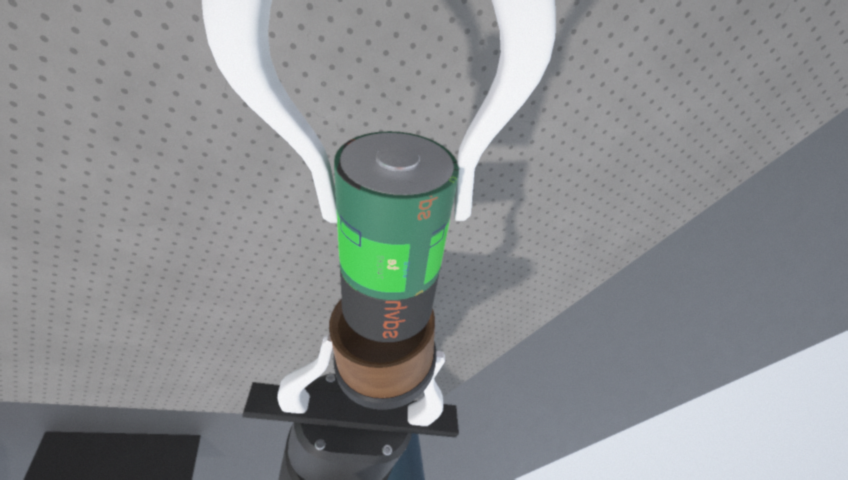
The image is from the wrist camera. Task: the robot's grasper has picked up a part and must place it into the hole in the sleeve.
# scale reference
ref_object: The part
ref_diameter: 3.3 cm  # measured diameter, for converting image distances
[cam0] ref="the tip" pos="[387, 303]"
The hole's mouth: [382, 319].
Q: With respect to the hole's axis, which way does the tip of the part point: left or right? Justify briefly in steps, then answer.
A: Tip at [387, 303]
50 mm back along its center line: [395, 194]
If it were straight, that would be at [379, 192]
The difference has a component of 15.5 px right
At about 3.55 px/mm, that's 15.5 / 3.55 = 4.4 mm
Its back end leans asin(4.4 / 50) = 5° that way, so its tip points left
So: left
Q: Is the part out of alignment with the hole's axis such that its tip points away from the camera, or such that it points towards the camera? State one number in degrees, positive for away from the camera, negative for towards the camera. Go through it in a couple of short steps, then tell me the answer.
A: If it were straight, the part would be seen about 39° from end-on
It's seen about 38° from end-on
Its back end leans 39 - 38 = 1° towards the camera, so its tip points away from the camera
So: 1
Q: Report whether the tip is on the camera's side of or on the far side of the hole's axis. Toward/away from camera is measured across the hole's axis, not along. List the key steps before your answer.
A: Tip at [387, 303], hole at [382, 319]
Gap along the axis ≈ 12.2 mm
Pushed straight in, it lands at [389, 323]
Its miss has a component of 4.4 px towards the camera
Scale that way ≈ 2.1 px/mm
Offset = 4.4 / 2.1 = 2.1 mm
So: camera's side
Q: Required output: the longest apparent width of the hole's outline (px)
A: 90 px
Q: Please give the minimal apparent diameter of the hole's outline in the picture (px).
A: 73 px
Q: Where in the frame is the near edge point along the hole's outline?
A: [385, 359]
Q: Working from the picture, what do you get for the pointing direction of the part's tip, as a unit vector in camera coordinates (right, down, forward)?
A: [-0.11, 0.73, 0.68]
